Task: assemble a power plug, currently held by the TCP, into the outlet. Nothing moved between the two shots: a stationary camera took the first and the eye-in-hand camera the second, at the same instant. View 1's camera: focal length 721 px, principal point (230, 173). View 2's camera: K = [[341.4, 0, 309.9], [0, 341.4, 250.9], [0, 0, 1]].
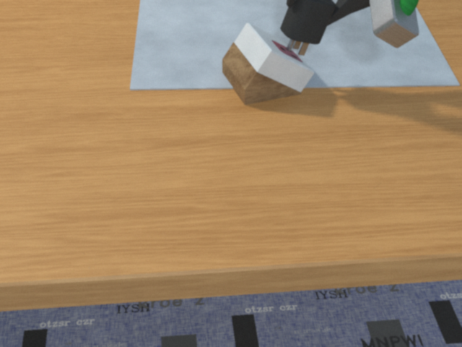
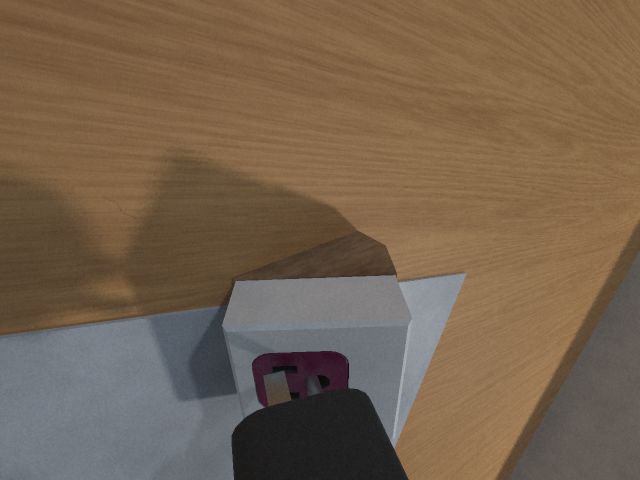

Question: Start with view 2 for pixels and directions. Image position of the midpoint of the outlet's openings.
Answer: (301, 382)
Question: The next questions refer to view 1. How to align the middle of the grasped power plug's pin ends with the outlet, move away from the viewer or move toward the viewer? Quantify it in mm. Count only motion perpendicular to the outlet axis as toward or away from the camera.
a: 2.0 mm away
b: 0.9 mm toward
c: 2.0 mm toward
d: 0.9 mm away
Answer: a
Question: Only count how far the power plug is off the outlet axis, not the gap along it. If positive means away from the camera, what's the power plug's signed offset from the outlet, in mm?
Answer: -2.0 mm
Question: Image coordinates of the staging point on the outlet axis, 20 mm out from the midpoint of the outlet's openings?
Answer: (299, 33)
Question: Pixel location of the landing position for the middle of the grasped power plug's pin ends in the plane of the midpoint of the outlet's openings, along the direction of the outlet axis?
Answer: (291, 54)
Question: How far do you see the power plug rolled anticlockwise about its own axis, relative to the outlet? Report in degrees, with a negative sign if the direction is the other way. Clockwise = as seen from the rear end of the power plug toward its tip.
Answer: +0.1
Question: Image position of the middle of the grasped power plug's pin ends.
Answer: (293, 51)
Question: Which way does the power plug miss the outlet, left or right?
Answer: right
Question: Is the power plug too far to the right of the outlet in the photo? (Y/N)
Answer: Y
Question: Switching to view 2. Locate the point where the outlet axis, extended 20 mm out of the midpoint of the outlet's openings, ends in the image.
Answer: (300, 443)
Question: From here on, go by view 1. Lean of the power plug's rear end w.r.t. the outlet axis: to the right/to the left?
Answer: Left
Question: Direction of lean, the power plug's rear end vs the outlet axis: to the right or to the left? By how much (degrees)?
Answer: 11.8 deg left
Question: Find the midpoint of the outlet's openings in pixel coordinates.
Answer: (287, 51)
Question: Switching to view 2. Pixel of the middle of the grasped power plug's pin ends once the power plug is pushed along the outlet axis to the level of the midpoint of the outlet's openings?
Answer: (292, 373)
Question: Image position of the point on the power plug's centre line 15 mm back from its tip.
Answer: (303, 428)
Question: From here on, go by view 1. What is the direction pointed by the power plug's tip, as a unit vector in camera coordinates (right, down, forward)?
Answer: [-0.32, 0.81, 0.49]
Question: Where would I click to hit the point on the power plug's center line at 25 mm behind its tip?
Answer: (303, 27)
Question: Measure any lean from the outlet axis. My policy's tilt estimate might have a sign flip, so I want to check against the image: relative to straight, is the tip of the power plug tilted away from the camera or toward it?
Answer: The tip is tilted away from the camera.
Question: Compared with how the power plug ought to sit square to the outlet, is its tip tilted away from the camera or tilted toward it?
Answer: Away from the camera
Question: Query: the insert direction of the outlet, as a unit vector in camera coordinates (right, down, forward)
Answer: [-0.53, 0.77, 0.36]
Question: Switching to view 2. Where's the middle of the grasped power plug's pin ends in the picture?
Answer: (292, 383)
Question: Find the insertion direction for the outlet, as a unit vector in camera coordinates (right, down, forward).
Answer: [-0.01, -0.51, 0.86]
